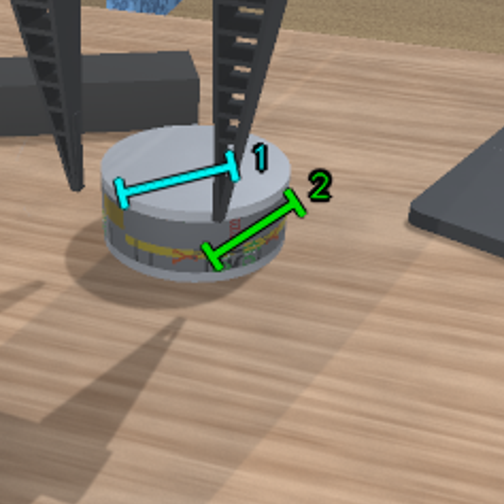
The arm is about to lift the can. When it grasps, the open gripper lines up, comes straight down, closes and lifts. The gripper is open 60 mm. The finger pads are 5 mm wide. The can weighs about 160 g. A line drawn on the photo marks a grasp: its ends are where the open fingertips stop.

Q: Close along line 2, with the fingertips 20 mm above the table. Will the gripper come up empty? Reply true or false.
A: true
